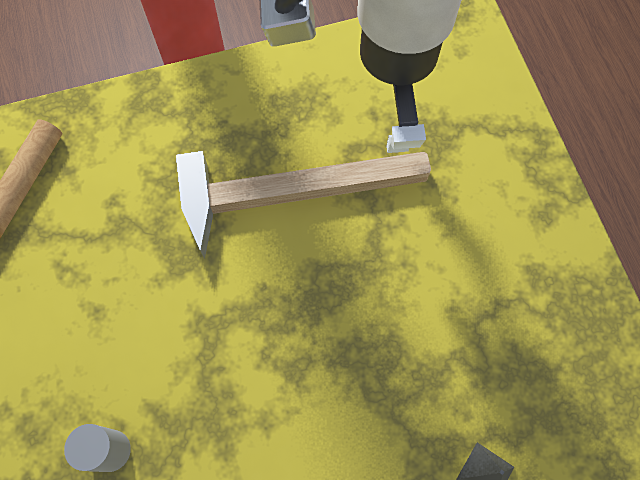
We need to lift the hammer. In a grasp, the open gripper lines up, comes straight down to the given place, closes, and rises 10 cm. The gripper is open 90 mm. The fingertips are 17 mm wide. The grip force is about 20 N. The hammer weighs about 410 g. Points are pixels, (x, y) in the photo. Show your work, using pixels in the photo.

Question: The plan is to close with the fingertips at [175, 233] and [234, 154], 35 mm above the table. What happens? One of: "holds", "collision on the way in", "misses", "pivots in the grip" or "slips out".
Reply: Way in: clear.
Between the pads: nothing. They close 10 mm short of it.
Answer: misses
